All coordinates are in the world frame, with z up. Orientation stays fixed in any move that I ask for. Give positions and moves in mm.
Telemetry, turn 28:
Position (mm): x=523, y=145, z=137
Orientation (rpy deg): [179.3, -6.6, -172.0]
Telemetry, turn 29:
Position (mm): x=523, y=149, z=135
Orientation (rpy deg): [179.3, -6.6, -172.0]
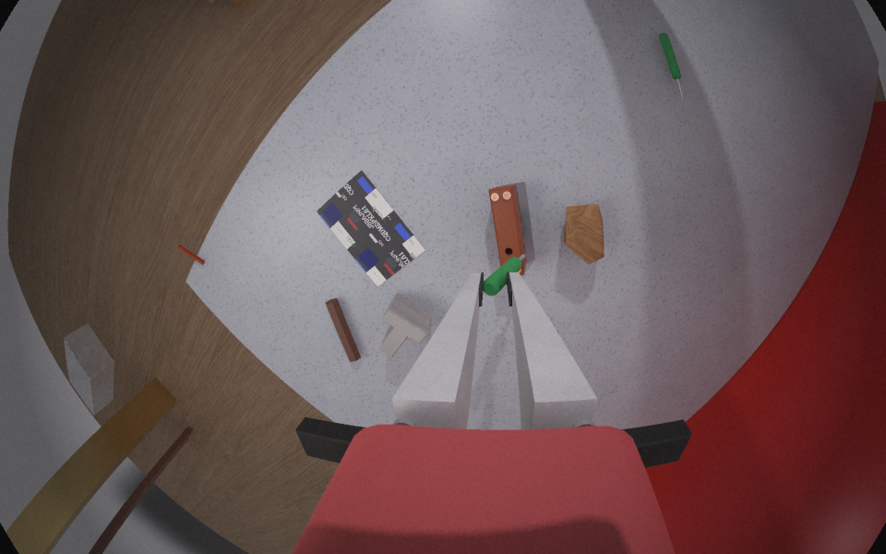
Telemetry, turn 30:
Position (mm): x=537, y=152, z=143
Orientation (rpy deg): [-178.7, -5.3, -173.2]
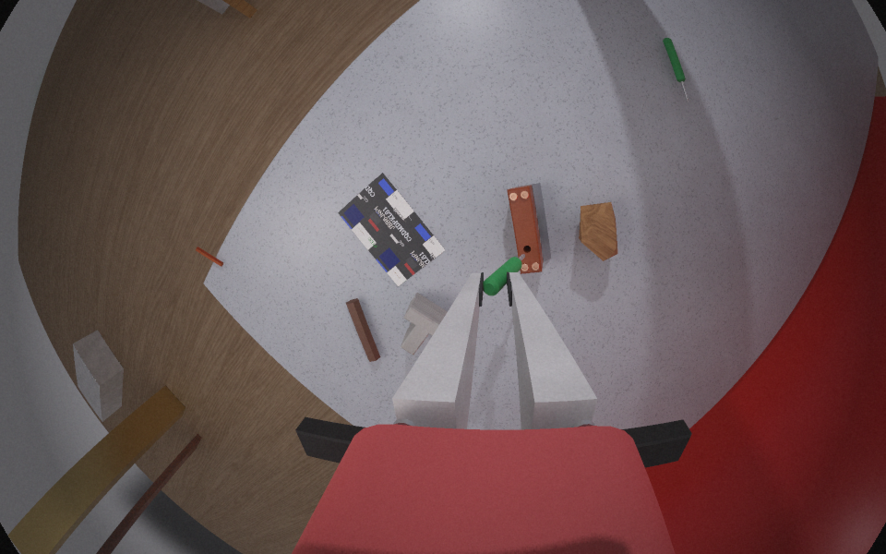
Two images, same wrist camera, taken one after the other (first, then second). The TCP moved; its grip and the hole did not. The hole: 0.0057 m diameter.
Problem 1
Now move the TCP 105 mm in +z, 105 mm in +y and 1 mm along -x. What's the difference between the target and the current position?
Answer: x=-1, y=105, z=105

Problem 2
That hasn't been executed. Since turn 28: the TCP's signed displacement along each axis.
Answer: x=14, y=7, z=6
